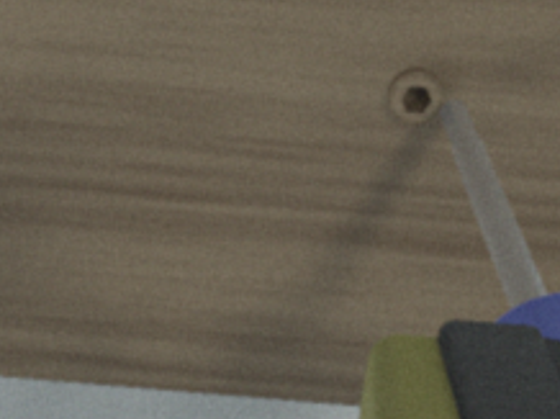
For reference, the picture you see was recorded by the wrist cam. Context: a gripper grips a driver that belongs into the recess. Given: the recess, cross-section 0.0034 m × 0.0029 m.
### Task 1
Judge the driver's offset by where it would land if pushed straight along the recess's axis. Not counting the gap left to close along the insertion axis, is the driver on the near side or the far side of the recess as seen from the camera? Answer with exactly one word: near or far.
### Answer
far
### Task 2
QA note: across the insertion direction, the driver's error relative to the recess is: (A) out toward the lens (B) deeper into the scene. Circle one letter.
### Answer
B
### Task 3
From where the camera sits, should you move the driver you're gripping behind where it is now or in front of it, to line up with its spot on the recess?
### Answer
In front
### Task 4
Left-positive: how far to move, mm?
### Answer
3.4 mm
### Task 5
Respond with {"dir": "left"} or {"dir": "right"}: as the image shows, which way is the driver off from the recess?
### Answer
{"dir": "right"}
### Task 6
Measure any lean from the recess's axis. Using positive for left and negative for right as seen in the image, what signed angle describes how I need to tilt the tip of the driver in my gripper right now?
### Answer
-3°
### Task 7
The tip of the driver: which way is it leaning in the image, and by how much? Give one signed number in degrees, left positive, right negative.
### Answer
3°
